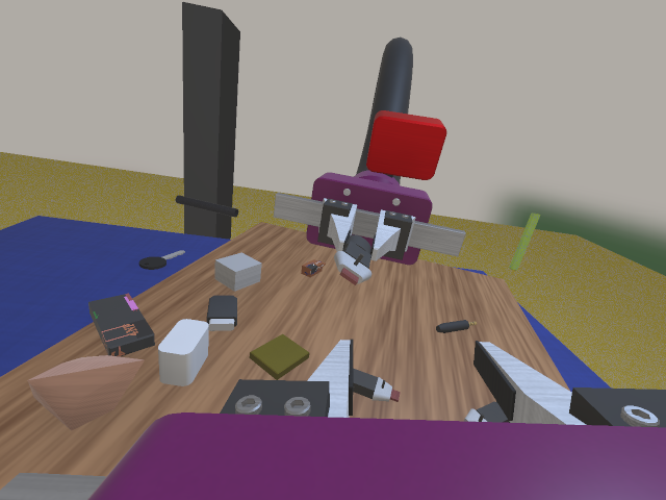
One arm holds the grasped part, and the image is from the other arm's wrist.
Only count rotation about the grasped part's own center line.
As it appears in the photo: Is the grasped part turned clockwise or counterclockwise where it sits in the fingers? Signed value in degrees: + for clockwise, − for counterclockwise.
23

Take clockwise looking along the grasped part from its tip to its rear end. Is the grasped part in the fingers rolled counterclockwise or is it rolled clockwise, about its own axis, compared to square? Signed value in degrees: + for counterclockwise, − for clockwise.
-23

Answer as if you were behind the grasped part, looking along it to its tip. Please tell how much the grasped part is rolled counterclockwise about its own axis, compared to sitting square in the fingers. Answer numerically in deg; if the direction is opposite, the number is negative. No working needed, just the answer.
23

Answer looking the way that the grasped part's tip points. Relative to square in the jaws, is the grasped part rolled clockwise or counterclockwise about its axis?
Counterclockwise
